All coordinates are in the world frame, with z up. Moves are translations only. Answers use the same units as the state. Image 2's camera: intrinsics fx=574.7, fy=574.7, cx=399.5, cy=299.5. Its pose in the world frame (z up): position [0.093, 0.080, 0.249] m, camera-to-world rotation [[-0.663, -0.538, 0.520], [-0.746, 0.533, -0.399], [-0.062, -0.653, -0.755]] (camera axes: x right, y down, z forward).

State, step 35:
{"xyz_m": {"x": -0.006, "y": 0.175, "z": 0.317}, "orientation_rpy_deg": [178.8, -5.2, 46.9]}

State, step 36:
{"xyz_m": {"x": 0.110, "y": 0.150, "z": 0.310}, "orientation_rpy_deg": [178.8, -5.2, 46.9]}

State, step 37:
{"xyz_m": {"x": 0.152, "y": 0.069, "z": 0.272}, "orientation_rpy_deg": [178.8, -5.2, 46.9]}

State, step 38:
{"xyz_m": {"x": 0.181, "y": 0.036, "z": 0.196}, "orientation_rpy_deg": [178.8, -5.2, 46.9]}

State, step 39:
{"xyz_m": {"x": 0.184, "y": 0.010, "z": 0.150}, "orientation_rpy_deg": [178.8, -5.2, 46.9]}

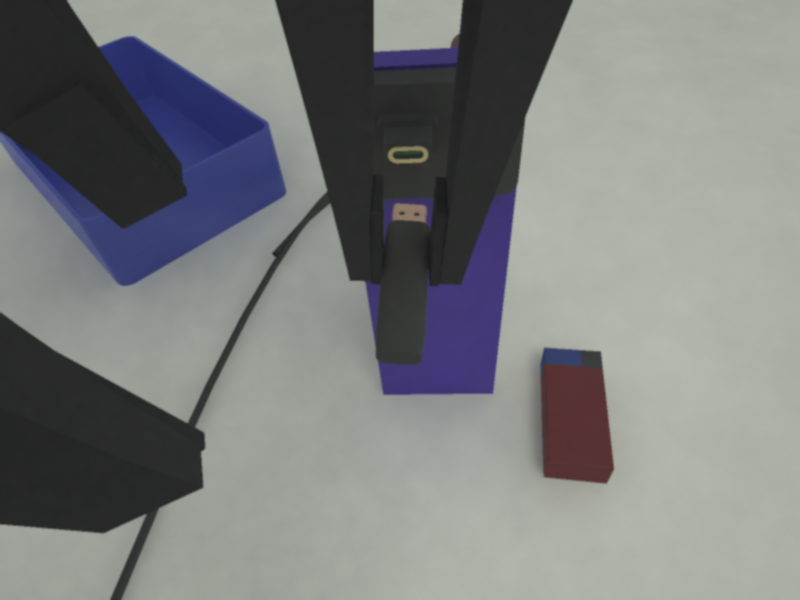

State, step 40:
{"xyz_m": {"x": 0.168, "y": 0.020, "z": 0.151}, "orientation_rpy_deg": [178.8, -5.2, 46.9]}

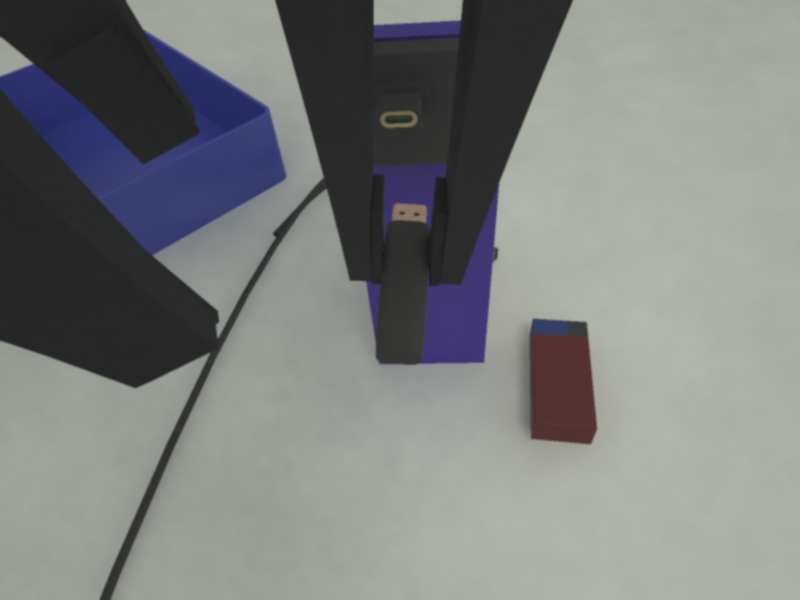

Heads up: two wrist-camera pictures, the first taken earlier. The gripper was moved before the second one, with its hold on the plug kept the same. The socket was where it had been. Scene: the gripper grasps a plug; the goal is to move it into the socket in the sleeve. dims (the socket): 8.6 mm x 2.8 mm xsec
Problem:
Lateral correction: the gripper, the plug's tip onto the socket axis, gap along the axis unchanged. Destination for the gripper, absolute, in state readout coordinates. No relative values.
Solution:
{"x": 0.171, "y": 0.023, "z": 0.151}

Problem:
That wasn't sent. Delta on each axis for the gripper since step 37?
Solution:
{"x": 0.016, "y": -0.049, "z": -0.121}
